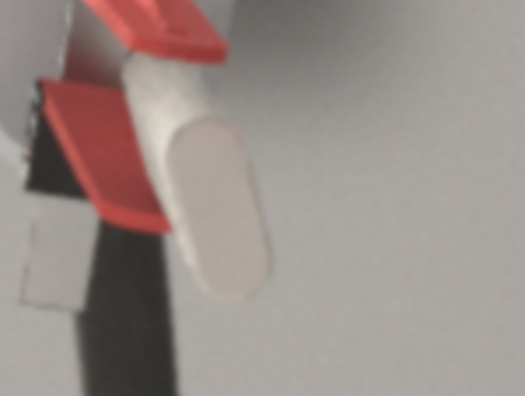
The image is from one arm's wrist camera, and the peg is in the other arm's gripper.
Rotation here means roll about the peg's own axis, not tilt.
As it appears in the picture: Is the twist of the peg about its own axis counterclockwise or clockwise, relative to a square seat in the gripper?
counterclockwise

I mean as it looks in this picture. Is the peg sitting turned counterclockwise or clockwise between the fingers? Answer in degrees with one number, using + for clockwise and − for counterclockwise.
-26
